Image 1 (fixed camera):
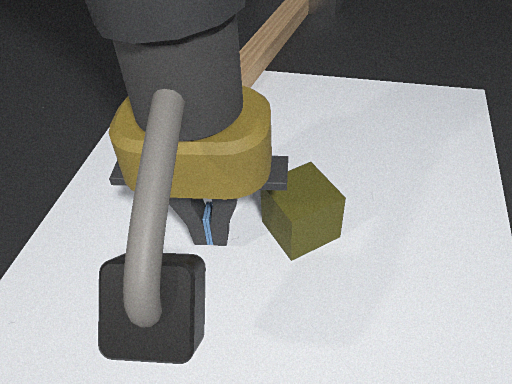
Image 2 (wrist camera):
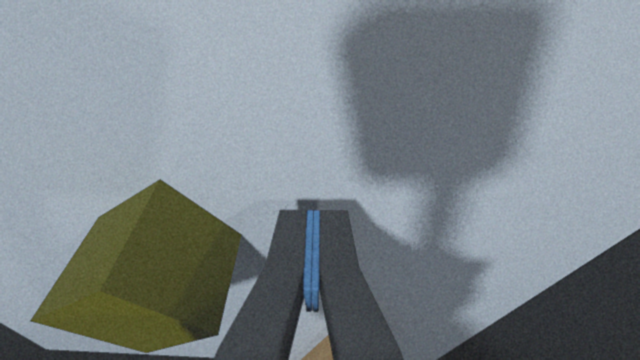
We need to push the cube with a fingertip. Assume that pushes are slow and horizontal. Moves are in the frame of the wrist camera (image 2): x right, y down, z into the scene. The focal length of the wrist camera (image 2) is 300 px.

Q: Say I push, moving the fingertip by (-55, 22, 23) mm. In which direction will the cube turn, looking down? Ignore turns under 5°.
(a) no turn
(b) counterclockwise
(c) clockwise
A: c

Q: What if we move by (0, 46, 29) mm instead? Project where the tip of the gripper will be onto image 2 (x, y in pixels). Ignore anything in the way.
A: (315, 322)

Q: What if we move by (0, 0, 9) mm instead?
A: (314, 220)

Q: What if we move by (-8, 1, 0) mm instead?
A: (289, 228)

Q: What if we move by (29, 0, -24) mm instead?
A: (425, 238)
